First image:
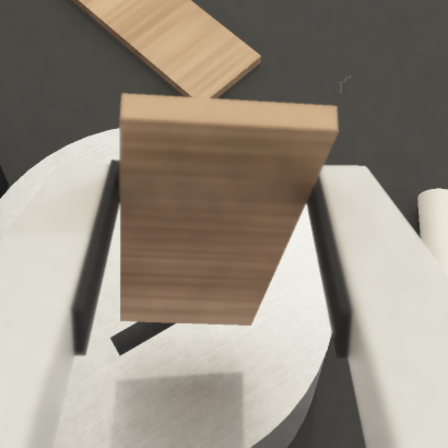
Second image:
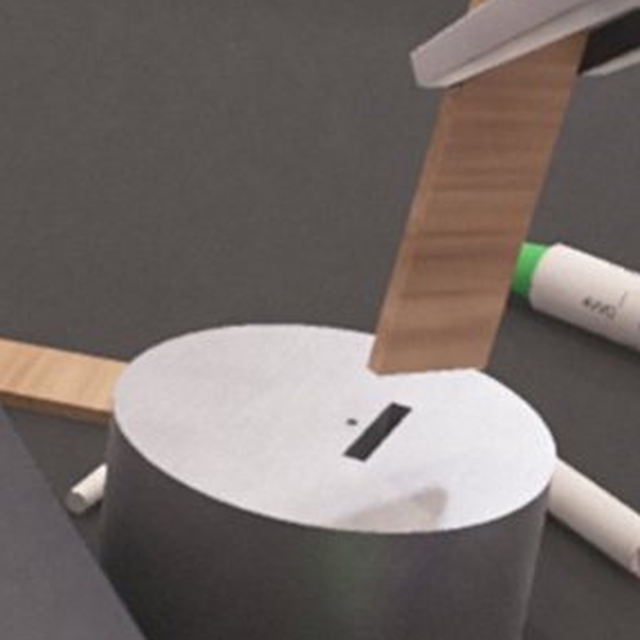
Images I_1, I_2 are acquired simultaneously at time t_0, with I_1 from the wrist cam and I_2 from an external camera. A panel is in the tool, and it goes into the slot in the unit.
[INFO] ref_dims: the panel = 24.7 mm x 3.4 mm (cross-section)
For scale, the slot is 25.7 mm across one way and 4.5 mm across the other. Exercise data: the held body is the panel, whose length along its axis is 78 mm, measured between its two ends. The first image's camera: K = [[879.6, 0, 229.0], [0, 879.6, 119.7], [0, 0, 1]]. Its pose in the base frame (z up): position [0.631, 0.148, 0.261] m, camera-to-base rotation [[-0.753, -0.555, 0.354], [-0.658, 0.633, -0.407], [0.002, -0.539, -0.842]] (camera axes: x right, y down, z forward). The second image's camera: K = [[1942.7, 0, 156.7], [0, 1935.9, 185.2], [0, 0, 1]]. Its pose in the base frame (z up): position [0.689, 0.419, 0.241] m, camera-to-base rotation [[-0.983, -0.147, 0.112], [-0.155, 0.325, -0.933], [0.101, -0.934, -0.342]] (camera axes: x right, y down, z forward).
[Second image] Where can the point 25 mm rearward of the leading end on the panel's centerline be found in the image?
(465, 237)
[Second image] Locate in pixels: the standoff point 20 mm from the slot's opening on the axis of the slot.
(394, 328)
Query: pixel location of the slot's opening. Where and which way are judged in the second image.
(378, 431)
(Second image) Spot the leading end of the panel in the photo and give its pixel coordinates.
(426, 368)
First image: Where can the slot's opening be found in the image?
(170, 314)
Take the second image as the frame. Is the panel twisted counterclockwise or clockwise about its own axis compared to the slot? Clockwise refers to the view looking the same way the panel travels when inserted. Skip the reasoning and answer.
Clockwise
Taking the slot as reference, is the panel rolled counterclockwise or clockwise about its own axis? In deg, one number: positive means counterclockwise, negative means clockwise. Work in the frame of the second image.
-32
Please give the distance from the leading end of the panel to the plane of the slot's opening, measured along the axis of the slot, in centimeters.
1.39 cm
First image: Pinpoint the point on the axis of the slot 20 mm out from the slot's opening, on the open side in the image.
(164, 277)
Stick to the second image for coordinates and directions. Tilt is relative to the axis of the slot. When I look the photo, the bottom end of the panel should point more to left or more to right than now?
right
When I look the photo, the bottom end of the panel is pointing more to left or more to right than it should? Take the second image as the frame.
left
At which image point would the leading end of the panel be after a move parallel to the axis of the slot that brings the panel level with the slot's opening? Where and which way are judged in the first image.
(189, 339)
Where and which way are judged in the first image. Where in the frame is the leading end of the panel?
(186, 314)
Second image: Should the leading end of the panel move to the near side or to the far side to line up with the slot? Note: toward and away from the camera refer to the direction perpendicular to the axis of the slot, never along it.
Far side
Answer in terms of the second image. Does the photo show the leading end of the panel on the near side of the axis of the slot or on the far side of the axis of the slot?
Near side
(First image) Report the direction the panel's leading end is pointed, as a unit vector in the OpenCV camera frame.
[-0.11, 0.49, 0.87]
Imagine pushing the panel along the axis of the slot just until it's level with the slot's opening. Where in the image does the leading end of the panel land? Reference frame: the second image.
(414, 439)
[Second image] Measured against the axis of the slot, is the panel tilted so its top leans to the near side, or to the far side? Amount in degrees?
Far side, 2 deg
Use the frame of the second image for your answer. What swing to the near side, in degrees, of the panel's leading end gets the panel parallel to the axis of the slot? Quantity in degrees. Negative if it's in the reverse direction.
-2
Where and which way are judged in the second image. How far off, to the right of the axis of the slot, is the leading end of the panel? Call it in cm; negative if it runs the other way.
0.64
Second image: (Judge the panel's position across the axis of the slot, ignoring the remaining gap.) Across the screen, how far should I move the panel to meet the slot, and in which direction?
6.4 mm to the left
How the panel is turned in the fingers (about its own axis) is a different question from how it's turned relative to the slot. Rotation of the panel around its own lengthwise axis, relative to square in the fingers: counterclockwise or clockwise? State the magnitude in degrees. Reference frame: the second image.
0 deg
